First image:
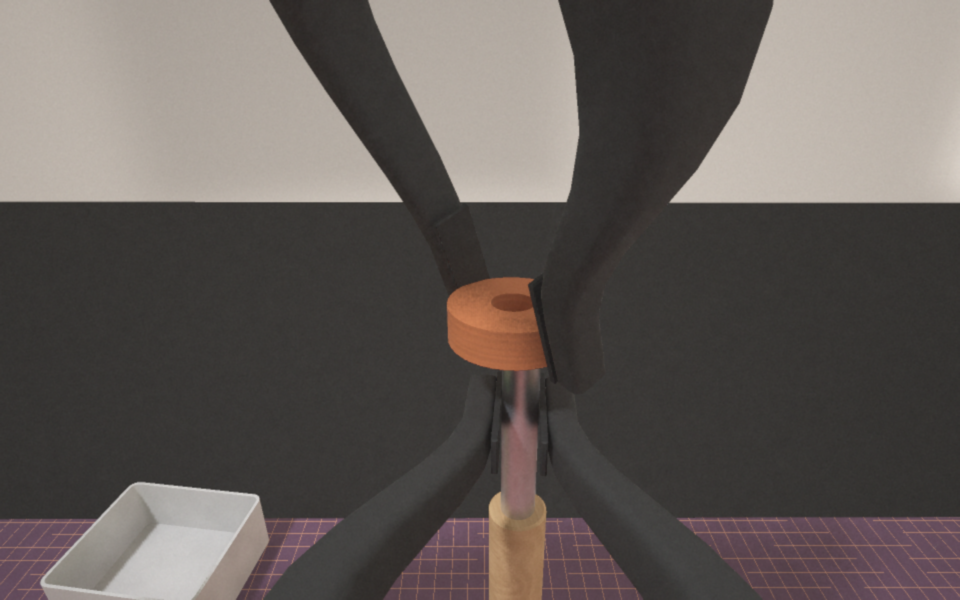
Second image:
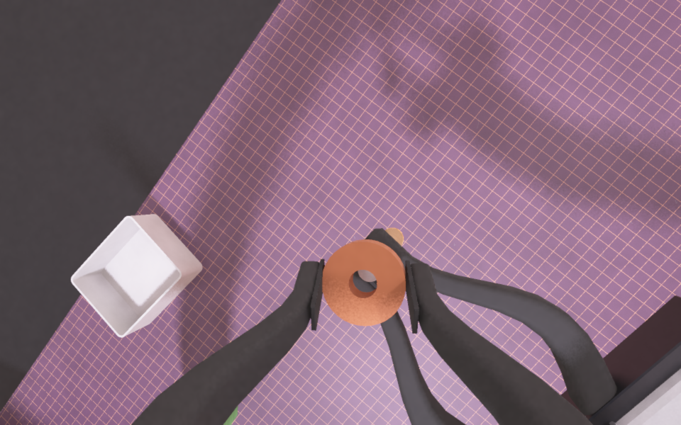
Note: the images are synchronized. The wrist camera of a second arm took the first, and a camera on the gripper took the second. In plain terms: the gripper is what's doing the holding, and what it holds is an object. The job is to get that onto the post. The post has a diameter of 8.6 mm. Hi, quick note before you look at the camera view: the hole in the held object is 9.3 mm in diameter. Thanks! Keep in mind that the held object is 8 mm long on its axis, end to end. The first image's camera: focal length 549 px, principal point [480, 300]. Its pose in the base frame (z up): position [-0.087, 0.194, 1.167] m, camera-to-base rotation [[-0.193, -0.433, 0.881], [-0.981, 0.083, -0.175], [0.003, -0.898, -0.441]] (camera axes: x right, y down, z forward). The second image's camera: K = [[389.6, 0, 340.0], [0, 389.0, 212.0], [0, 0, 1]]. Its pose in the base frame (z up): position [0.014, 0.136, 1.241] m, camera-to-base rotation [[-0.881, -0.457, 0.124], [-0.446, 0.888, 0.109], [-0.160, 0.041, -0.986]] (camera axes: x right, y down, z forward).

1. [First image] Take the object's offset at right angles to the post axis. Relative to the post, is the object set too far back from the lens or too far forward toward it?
Too far forward toward the lens, 1.1 mm.
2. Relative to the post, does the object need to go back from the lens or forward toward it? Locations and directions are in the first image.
Back from the lens, 1.1 mm.
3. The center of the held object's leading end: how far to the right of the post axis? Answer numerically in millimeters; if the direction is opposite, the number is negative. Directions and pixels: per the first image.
-2.1
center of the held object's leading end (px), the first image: [512, 337]
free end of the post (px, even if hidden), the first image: [521, 355]
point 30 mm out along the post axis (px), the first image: [525, 223]
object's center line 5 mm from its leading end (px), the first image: [512, 316]
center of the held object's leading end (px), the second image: [366, 278]
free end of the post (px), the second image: [369, 269]
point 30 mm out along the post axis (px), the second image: [356, 287]
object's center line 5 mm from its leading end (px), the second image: [364, 281]
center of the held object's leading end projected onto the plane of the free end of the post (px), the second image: [367, 276]
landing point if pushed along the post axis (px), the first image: [511, 357]
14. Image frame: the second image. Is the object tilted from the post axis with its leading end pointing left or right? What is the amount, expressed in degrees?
0°
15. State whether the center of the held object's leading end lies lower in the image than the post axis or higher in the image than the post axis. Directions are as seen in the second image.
lower
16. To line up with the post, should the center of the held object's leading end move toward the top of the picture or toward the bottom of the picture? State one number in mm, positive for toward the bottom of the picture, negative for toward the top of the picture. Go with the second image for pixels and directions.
-2.3
